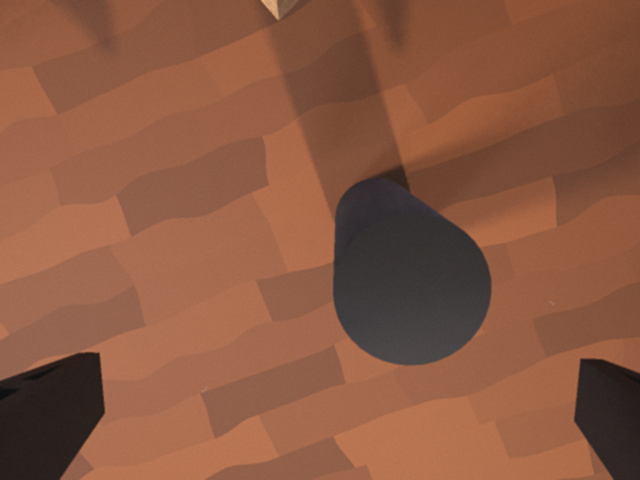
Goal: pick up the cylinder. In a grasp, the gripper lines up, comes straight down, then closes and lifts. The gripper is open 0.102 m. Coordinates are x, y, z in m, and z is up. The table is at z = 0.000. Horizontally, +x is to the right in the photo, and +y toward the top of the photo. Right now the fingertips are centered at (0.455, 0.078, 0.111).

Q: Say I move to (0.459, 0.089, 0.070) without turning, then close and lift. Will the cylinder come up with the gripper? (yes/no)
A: yes

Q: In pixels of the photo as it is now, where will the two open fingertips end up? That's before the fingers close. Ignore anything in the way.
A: (176, 283) and (530, 286)

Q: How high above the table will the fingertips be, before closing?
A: 0.070 m

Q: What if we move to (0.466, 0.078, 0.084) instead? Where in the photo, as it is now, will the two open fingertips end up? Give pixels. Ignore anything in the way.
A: (189, 336) and (572, 341)

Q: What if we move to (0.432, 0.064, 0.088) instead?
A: (62, 389) and (443, 395)

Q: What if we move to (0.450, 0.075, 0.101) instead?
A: (101, 377) and (535, 383)

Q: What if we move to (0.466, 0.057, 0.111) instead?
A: (161, 468) and (622, 478)

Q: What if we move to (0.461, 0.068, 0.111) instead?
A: (134, 424) and (602, 432)

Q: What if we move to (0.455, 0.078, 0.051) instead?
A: (184, 299) and (492, 302)

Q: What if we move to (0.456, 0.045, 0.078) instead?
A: (167, 435) and (519, 442)
